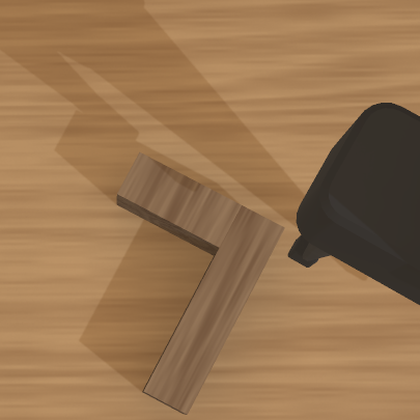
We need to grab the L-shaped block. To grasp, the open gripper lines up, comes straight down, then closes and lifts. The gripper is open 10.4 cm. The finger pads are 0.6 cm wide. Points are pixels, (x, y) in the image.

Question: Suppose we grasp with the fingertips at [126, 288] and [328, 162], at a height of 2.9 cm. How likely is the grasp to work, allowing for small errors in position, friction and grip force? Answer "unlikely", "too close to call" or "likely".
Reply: too close to call
